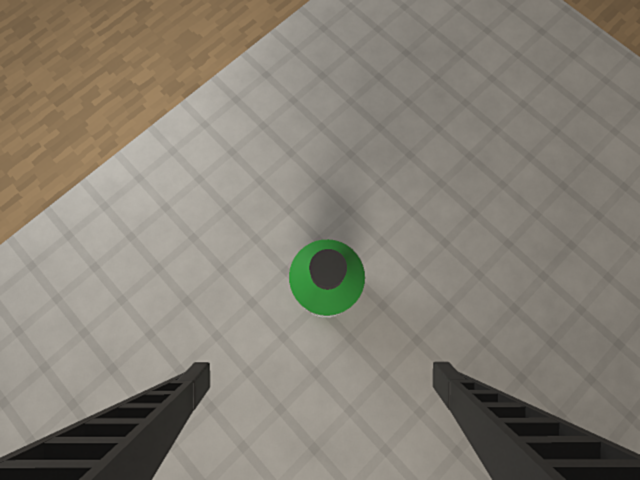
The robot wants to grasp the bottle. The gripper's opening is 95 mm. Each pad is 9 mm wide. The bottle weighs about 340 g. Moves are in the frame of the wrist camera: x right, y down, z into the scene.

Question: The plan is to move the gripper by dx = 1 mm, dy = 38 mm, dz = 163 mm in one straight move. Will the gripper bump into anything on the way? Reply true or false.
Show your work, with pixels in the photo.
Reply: Path of the gripper's tip: (321, 374) to (321, 349)
Height above the table: 272 mm to 105 mm
Nothing is in the way.
Answer: false
